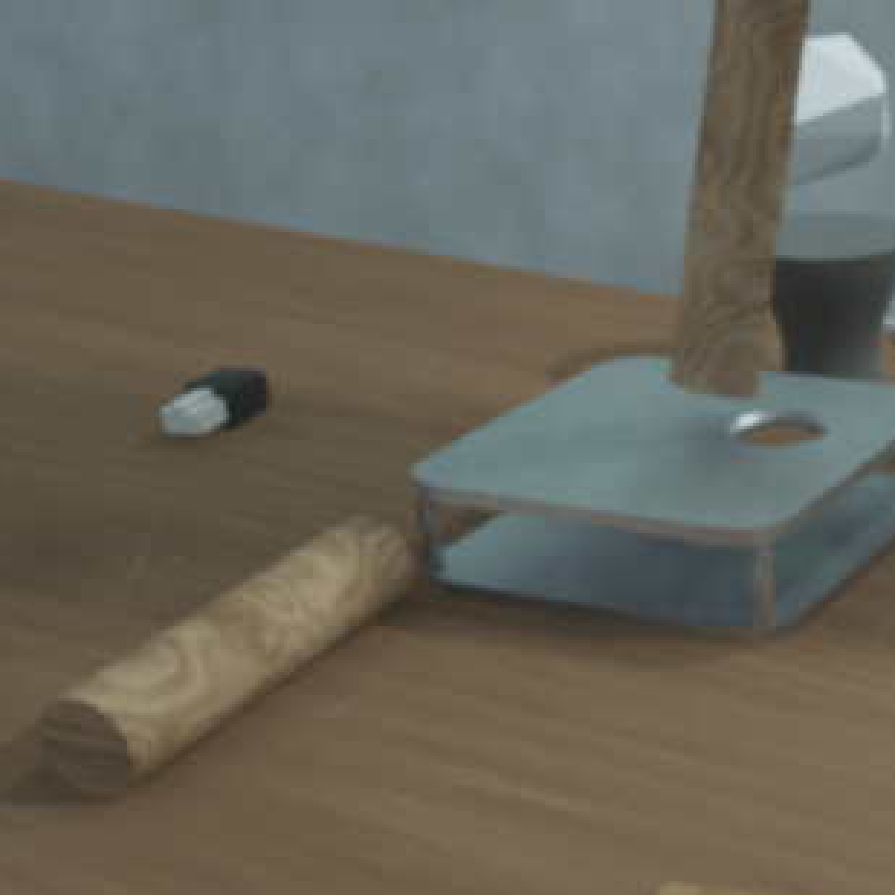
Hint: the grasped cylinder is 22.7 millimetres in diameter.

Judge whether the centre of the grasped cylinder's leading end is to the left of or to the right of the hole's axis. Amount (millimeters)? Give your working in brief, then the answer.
Bottom at [713, 387], hole at [780, 427]
Gap along the axis ≈ 9.5 mm
Pushed straight in, it lands at [715, 422]
Its miss has a component of 63.8 px left
Scale that way ≈ 3.88 px/mm
Offset = 63.8 / 3.88 = 16.4 mm
Final answer: left, 16.4 mm

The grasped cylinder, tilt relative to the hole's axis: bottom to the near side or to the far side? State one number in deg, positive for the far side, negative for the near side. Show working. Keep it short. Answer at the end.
If it were straight, the grasped cylinder would be seen about 72° from end-on
It's seen about 78° from end-on
Its rear end leans 78 - 72 = 6° to the far side, so its bottom points to the near side
Final answer: -6

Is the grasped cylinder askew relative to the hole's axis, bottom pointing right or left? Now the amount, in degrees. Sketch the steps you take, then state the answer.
Bottom at [713, 387]
50 mm back along its center line: [738, 189]
If it were straight, that would be at [697, 190]
The difference has a component of 41.1 px right
At about 4.06 px/mm, that's 41.1 / 4.06 = 10.1 mm
Its rear end leans asin(10.1 / 50) = 12° that way, so its bottom points left
Final answer: left, 12°
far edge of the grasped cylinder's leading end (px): [712, 377]
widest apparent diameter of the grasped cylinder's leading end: 89 px
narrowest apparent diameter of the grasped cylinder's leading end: 18 px
